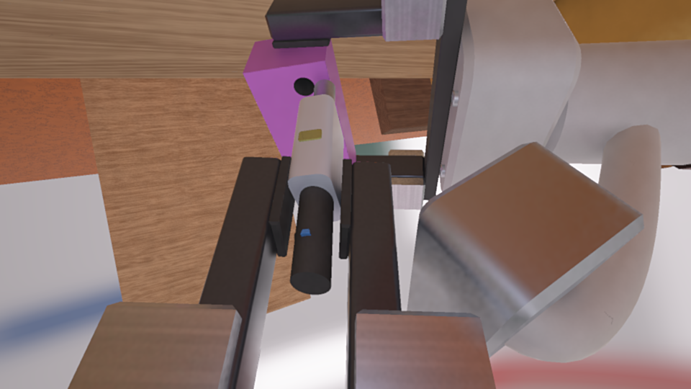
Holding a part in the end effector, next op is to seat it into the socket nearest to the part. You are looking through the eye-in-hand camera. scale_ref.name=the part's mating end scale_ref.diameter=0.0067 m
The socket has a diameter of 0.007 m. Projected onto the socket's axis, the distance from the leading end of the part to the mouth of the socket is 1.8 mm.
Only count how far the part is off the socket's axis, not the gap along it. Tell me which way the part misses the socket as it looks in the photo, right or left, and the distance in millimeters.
Right, 6.6 millimeters
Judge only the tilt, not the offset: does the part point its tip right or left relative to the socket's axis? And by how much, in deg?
Left, 1°
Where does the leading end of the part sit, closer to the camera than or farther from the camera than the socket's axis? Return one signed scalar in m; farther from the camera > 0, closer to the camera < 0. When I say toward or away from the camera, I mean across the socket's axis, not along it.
-0.0022
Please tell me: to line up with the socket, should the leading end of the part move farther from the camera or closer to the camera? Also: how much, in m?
Farther, 0.0022 m
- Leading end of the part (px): (325, 88)
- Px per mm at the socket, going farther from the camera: 2.6
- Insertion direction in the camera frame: [0.02, -0.78, 0.62]
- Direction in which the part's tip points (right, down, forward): [-0.01, -0.79, 0.62]
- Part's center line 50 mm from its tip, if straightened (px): (310, 218)
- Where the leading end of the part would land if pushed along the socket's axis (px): (325, 85)
